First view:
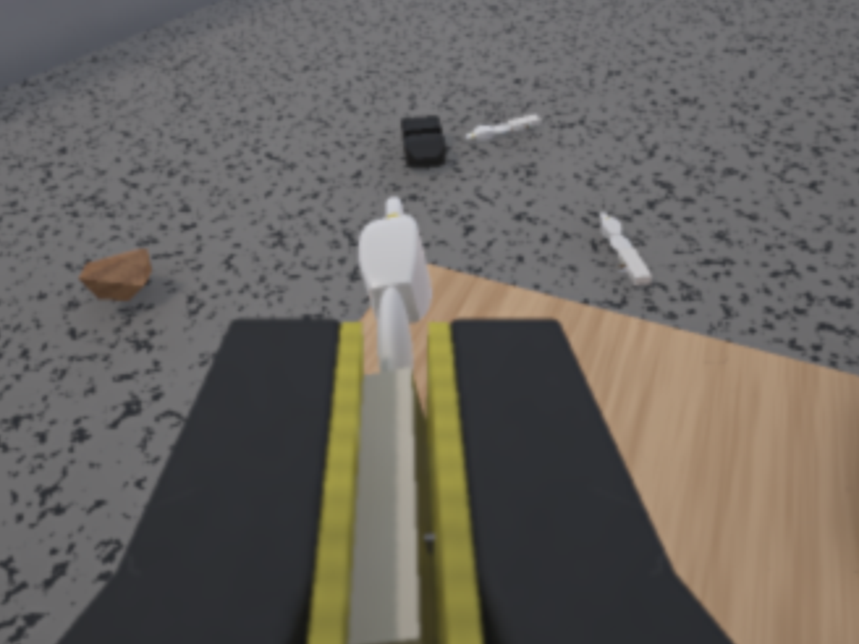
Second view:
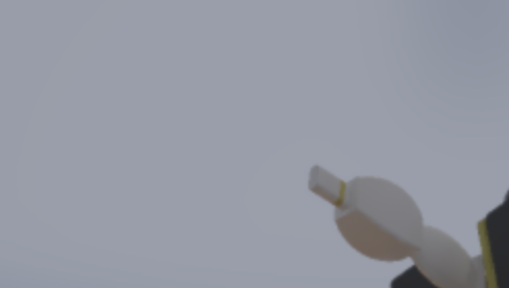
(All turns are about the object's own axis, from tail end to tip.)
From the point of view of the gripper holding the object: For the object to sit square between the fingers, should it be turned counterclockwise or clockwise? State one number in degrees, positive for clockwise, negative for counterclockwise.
12
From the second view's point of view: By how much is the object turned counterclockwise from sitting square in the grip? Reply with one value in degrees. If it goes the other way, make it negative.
-12
